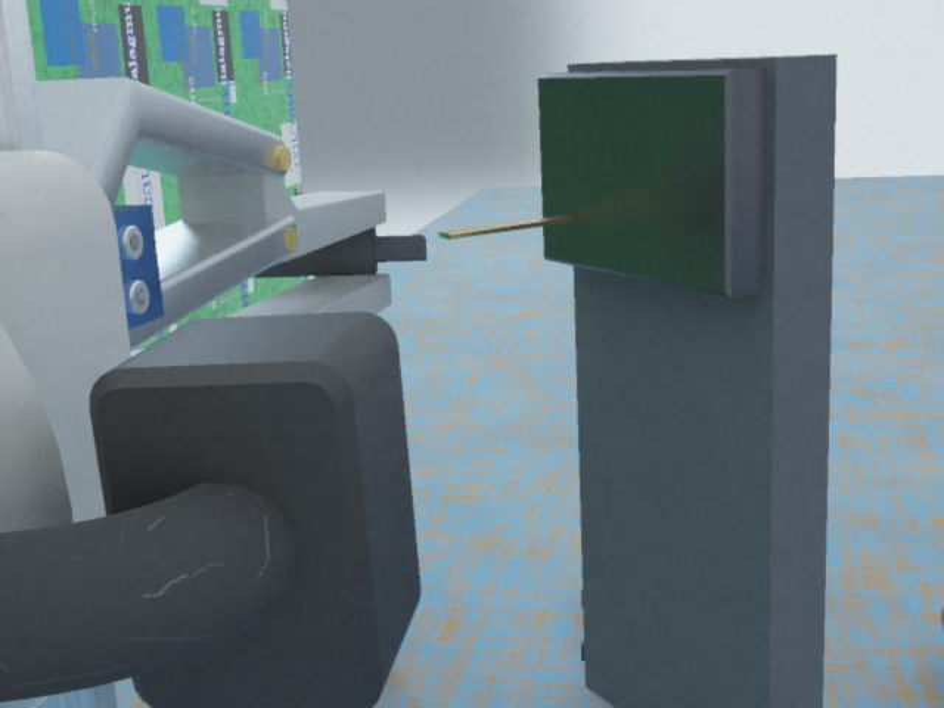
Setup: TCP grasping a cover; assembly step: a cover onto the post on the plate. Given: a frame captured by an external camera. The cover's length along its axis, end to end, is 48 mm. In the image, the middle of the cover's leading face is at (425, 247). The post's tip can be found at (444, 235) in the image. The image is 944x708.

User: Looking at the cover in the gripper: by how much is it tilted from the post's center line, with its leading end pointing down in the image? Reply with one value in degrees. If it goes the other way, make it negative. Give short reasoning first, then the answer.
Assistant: Leading end at (425, 247)
20 mm back along its center line: (339, 250)
If it were straight, that would be at (347, 258)
The difference has a component of 9.4 px up in the image
At about 4.4 px/mm, that's 9.4 / 4.4 = 2.1 mm
Its back end leans asin(2.1 / 20) = 6° that way, so its leading end points down in the image
Answer: 6
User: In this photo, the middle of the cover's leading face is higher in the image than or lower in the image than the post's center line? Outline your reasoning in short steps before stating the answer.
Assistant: Leading end at (425, 247), post at (444, 235)
Gap along the axis ≈ 5.2 mm
Pushed straight on, it lands at (444, 245)
Its miss has a component of 9.5 px down in the image
Scale that way ≈ 4.29 px/mm
Offset = 9.5 / 4.29 = 2.2 mm
Answer: lower
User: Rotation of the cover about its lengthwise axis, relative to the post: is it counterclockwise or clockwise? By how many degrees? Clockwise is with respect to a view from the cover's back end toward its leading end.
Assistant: 12 degrees counterclockwise
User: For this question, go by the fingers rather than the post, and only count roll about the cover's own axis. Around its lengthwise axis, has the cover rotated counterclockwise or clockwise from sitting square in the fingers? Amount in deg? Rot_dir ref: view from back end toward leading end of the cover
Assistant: 13 degrees counterclockwise
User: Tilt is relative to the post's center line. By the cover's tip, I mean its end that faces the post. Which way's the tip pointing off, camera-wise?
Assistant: Toward the camera.
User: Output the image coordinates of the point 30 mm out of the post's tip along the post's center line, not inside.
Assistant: (327, 251)
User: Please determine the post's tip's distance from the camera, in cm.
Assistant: 28.8 cm
